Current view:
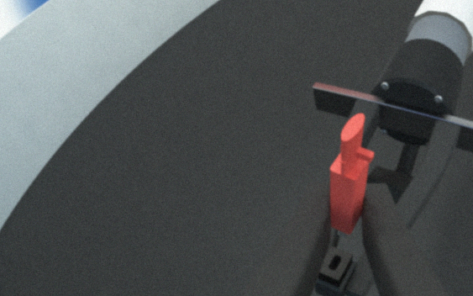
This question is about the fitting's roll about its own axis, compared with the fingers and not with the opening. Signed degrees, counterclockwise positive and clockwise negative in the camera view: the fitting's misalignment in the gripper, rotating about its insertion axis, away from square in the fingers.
-26°

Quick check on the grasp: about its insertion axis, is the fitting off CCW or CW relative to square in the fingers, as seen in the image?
CW

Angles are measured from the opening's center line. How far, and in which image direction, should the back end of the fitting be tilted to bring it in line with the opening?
2° to the left

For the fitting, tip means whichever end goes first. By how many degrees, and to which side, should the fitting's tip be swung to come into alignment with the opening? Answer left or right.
2 degrees, right

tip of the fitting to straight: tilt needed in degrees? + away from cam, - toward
-6°

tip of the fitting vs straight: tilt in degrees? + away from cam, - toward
+6°

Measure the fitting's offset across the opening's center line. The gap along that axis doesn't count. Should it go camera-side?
No.

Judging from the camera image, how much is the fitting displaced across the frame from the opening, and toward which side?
4.1 mm toward the right

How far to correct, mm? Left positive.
4.1 mm
